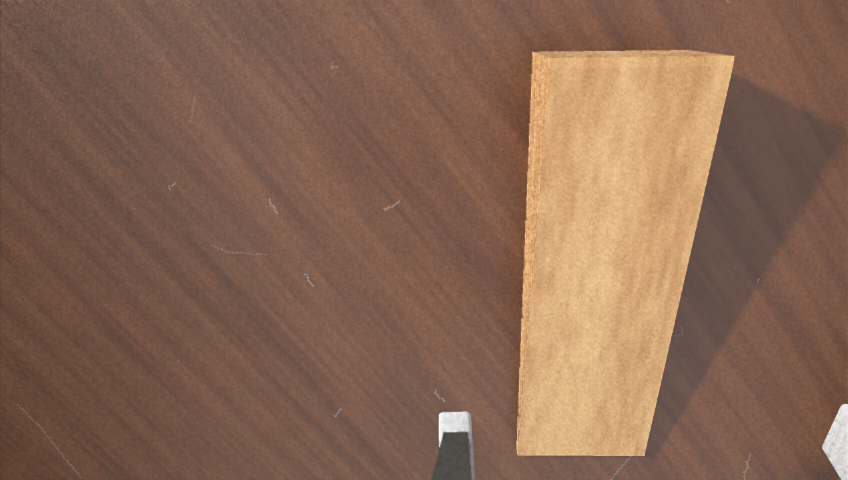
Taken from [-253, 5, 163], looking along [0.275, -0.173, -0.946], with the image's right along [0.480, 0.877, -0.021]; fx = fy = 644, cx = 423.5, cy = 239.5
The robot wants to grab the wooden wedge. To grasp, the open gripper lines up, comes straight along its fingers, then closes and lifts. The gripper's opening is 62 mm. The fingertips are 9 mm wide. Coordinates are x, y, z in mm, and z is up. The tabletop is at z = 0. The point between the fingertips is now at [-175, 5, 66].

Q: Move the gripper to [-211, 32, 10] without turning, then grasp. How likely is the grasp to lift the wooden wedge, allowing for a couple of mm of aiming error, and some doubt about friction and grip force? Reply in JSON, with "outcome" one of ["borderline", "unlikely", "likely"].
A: {"outcome": "likely"}
